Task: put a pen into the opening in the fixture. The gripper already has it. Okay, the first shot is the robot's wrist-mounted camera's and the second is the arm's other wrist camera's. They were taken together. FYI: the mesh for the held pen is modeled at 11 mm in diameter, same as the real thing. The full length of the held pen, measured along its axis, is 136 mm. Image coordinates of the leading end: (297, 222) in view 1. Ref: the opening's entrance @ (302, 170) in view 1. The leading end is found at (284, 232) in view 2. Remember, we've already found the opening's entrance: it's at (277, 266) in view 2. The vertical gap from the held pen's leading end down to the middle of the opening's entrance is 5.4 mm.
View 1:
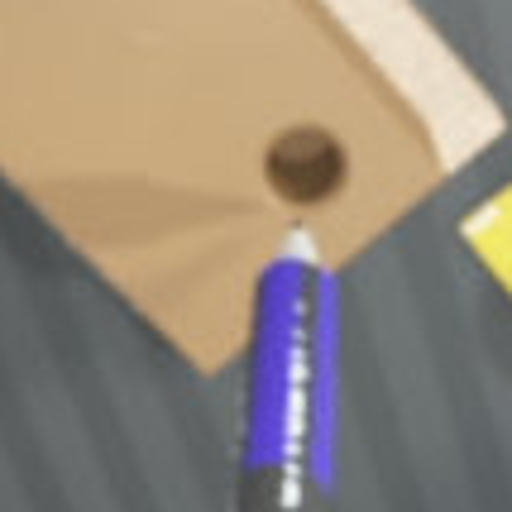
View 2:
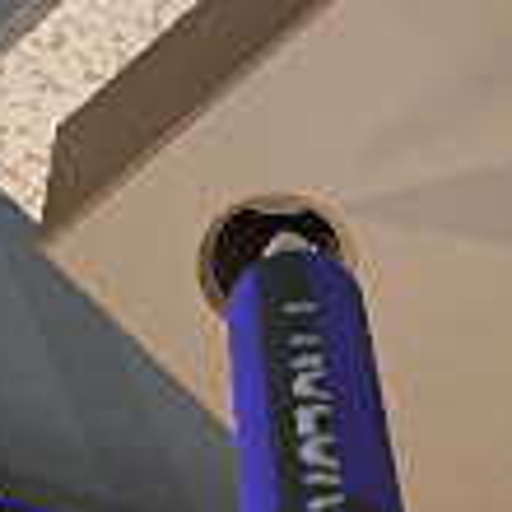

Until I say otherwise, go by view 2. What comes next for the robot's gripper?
Swing the pen's tail end 3.1° to the left and 7.5° further from the camera, pivoting on its leading end. Move the pen 0.6 mm to the left and 6.0 mm further from the camera. Then push it straight in.
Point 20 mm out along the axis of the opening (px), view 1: (307, 218)
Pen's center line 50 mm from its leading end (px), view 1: (284, 414)
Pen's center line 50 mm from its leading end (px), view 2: (315, 464)
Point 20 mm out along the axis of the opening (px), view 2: (272, 378)
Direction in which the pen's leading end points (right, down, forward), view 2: [0.02, -0.47, 0.88]
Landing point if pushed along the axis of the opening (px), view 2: (285, 204)
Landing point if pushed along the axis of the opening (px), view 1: (295, 209)
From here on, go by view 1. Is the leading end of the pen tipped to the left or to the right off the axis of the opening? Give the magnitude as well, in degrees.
Right, 4.2°
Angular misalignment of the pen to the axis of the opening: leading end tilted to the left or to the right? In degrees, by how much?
Right, 4.2°
